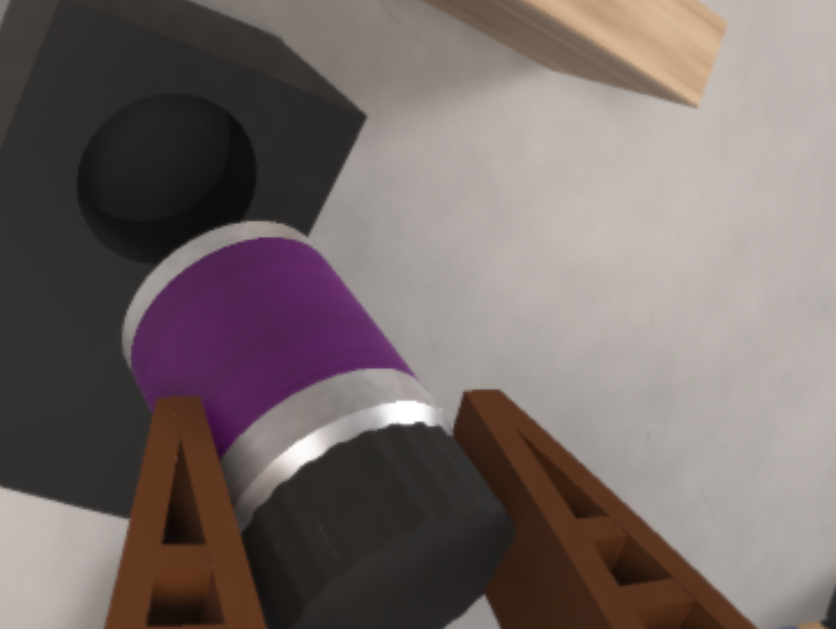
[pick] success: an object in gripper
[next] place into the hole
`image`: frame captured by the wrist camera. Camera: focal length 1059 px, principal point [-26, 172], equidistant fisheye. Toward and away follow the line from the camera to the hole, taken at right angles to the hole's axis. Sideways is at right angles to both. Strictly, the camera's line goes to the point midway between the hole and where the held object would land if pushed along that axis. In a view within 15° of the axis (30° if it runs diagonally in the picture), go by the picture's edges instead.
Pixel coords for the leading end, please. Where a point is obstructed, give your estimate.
[219, 303]
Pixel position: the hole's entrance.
[168, 181]
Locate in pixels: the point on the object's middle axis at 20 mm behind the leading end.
[288, 411]
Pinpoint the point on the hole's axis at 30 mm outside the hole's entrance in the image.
[211, 267]
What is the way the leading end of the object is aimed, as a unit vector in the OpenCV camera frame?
[-0.22, -0.53, 0.82]
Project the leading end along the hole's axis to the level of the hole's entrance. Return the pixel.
[163, 189]
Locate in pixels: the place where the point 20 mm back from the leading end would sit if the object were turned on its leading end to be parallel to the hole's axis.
[260, 389]
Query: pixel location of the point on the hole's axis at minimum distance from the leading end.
[225, 294]
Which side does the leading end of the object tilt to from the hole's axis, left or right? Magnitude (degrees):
5° left
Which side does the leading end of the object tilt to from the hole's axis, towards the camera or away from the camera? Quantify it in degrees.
15° towards
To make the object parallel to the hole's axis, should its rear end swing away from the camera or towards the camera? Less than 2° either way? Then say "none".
towards
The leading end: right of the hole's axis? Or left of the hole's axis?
left
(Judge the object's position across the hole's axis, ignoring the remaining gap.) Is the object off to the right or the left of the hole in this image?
The left
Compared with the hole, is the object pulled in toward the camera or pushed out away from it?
Pushed out
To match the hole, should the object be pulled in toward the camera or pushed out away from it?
Pulled in
